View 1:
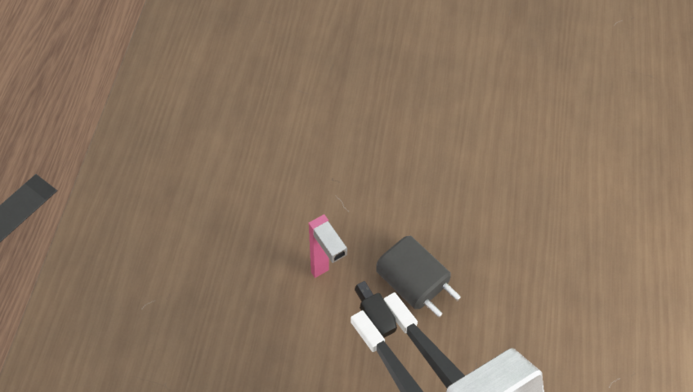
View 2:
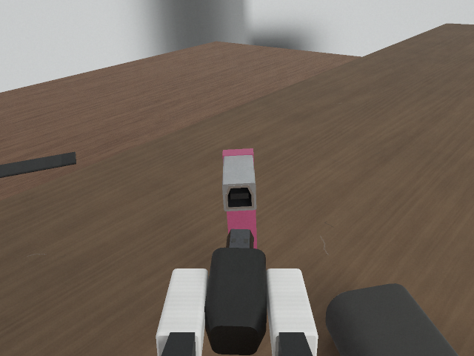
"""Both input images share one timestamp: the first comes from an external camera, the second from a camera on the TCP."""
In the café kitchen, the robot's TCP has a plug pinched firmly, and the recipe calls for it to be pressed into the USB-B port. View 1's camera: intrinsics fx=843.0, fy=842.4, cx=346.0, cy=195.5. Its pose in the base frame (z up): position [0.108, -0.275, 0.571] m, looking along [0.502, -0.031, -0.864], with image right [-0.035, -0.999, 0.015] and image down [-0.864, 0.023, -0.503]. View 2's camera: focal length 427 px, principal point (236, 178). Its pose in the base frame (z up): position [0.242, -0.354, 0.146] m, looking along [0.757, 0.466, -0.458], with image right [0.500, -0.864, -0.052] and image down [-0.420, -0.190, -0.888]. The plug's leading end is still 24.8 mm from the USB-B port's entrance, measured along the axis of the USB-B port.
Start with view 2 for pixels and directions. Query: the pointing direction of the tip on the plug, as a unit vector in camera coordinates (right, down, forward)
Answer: [0.04, -0.49, 0.87]

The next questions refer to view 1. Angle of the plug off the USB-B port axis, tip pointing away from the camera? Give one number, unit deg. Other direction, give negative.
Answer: -1.1

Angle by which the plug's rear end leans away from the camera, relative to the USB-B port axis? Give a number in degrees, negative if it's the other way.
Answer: 1.1

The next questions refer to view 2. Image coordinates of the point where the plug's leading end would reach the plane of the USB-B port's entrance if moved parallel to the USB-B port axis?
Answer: (239, 197)

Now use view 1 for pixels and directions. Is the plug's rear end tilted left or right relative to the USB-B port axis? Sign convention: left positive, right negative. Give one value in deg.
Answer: 3.5

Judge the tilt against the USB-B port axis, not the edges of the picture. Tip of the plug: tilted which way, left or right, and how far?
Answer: 3.5° to the right

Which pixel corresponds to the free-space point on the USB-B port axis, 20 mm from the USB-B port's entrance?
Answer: (356, 279)

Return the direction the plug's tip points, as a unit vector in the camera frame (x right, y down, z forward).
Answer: [-0.49, -0.77, 0.40]

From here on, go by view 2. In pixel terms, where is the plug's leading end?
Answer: (240, 238)

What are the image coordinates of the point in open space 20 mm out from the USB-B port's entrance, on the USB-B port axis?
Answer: (240, 229)

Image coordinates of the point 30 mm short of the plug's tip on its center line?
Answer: (235, 316)

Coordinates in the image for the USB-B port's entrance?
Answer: (239, 197)

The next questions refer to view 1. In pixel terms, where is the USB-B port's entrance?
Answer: (339, 255)

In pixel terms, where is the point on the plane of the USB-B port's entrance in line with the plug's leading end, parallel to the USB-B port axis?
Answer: (339, 255)

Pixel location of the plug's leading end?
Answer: (360, 284)

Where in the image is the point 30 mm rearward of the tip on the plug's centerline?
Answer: (383, 323)

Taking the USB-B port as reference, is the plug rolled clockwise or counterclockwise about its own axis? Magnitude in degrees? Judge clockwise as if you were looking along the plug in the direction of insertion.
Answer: clockwise, 3.0°

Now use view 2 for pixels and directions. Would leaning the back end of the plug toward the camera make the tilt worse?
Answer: No

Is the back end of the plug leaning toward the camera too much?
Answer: No
